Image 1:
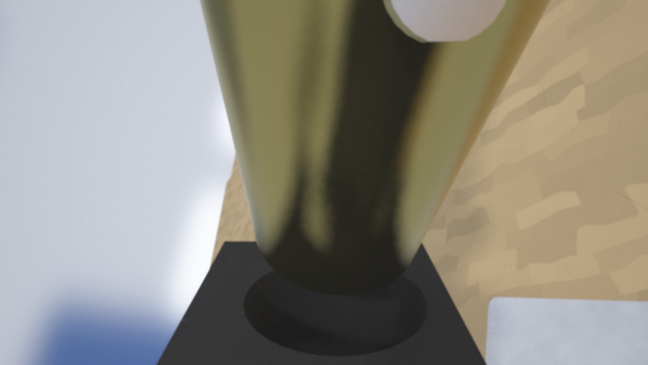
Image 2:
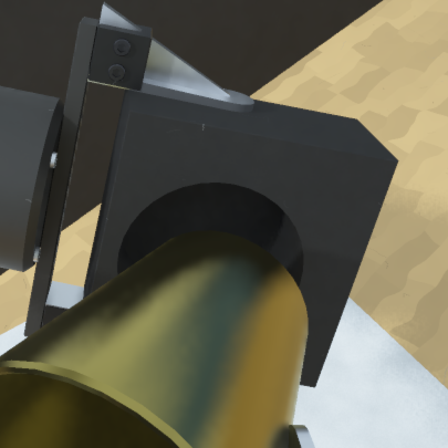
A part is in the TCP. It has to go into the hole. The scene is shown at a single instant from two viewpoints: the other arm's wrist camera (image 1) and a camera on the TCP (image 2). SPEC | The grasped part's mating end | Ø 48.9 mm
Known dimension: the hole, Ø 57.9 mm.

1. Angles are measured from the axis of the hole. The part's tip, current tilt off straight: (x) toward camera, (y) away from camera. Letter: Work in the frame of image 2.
y

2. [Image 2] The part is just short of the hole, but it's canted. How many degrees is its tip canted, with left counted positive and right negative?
-24°

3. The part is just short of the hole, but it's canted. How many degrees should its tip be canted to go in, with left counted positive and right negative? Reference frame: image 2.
+24°
